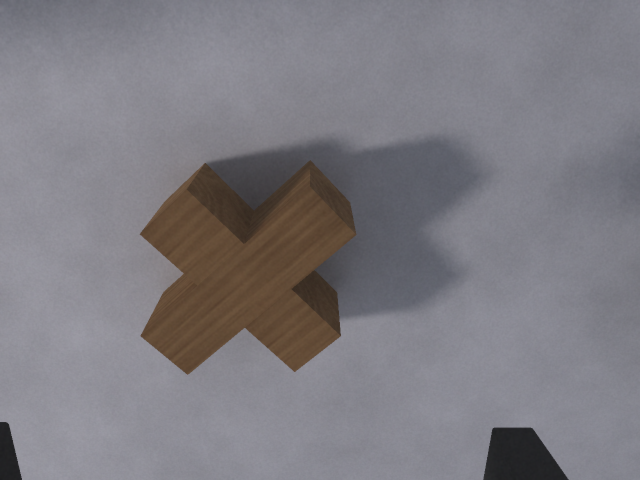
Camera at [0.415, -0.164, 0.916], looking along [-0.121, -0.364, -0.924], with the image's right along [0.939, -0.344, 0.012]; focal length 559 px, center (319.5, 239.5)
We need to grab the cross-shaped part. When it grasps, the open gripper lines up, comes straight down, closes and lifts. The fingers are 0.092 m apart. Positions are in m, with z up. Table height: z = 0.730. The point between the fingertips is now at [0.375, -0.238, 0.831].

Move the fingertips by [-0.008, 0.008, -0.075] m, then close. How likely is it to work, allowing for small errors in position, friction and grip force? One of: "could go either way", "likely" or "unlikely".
likely

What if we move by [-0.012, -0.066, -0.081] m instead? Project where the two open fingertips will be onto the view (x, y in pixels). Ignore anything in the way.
[191, 435] and [435, 438]

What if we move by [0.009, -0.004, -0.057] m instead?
[146, 317] and [461, 321]
